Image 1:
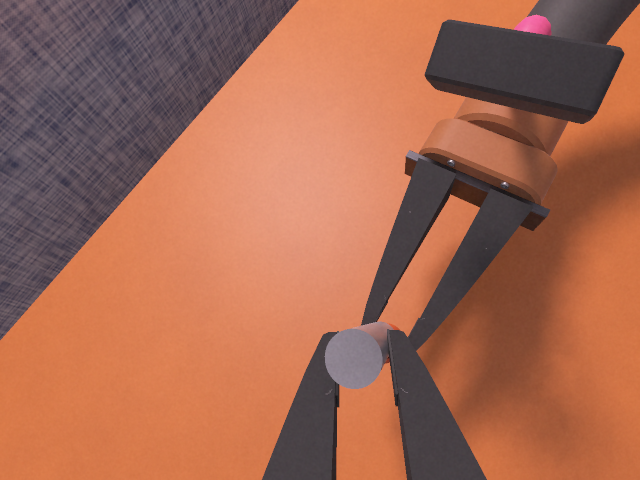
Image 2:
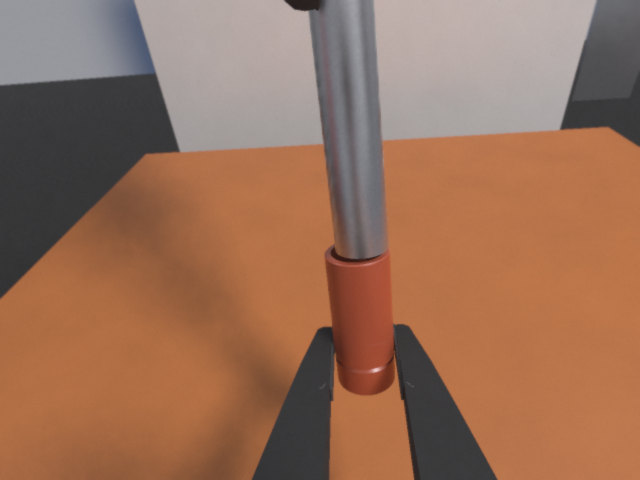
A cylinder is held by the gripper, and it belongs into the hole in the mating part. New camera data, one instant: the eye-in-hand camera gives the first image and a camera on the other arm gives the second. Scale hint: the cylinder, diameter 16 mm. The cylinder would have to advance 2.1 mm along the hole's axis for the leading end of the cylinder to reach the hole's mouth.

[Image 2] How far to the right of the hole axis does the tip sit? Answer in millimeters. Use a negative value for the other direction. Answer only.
+1.7
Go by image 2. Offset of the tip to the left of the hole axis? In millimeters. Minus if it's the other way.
-1.7
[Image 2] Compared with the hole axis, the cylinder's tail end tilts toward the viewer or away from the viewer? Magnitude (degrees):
Away, 1°
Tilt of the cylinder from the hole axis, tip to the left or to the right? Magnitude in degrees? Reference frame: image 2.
Right, 1°
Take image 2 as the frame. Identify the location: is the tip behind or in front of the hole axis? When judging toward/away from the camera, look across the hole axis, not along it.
In front
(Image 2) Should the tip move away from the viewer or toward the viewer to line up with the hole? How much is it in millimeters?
Away, 2.5 mm
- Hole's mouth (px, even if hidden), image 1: (381, 343)
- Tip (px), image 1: (380, 337)
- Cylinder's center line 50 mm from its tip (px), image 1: (370, 345)
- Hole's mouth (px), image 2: (356, 250)
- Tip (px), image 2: (361, 247)
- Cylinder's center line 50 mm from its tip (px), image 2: (346, 66)
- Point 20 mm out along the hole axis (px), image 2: (351, 188)
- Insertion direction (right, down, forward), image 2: [0.11, 0.92, 0.38]
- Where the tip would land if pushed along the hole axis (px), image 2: (362, 253)
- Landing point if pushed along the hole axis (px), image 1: (380, 337)
